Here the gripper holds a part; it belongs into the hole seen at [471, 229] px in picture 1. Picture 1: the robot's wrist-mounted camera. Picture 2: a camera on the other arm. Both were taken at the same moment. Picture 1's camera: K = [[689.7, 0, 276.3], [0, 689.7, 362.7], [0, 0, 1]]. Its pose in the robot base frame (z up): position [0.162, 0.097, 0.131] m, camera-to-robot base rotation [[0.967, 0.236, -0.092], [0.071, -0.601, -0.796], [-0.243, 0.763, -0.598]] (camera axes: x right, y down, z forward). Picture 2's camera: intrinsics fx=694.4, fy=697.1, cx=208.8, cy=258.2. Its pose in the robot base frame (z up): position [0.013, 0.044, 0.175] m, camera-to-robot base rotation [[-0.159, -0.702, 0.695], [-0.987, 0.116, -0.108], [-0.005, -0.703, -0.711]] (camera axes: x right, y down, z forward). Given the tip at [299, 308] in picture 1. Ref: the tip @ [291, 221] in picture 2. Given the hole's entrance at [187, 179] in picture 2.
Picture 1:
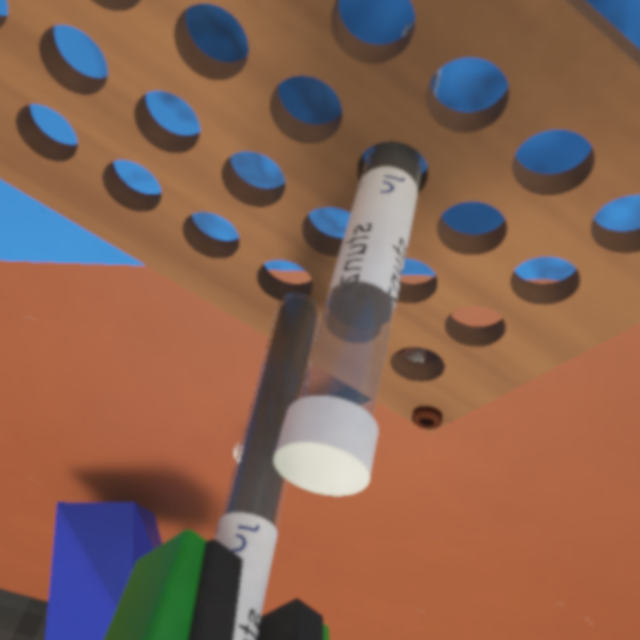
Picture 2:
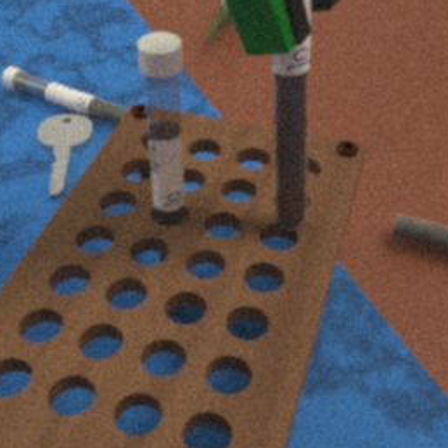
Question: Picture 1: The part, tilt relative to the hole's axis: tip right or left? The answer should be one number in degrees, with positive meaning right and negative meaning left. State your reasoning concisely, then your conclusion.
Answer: Tip at [299, 308]
50 mm back along its center line: [243, 547]
If it were straight, that would be at [223, 552]
The difference has a component of 20.5 px right
At about 6.88 px/mm, that's 20.5 / 6.88 = 3.0 mm
Its back end leans asin(3.0 / 50) = 3° that way, so its tip points left
So: -3

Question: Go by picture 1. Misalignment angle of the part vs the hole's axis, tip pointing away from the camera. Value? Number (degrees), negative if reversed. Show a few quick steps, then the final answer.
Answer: If it were straight, the part would be seen about 48° from end-on
It's seen about 44° from end-on
Its back end leans 48 - 44 = 4° towards the camera, so its tip points away from the camera
So: +4

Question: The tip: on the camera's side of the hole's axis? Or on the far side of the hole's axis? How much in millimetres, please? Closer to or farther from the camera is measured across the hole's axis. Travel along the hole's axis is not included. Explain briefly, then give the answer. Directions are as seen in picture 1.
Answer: Picture 1: tip at [299, 308], hole at [471, 229]
Picture 2: tip at [291, 221], hole at [187, 179]
Let g be the gap along the axis, d the offset away from picture 1's camera, and s the offset to the right in picture 1
s ≈ -25.8 mm
In picture 1 it looks 16.6 mm out along the axis: 0.64 g + 0.76 d + 0.14 s = 16.6
In picture 2 it looks 28.5 mm across the axis (right is positive): 0.99 d - 0.14 s = 28.5
Solving: g = 1.7 mm, d = 25.1 mm
So: Far side, 25.1 mm

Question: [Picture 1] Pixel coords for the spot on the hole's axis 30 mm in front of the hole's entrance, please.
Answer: [454, 376]

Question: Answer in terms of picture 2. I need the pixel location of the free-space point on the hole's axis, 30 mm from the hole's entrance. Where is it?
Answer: [185, 92]

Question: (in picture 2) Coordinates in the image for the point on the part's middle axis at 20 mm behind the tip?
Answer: [291, 162]

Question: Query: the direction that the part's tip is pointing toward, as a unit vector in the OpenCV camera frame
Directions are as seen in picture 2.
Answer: [0.08, 0.73, 0.68]

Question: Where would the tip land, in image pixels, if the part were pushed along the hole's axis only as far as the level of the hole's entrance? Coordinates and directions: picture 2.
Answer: [290, 226]

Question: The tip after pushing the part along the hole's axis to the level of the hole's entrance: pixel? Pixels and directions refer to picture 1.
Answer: [301, 302]

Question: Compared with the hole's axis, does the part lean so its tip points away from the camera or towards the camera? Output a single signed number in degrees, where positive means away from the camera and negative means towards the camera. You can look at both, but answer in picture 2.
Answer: -2
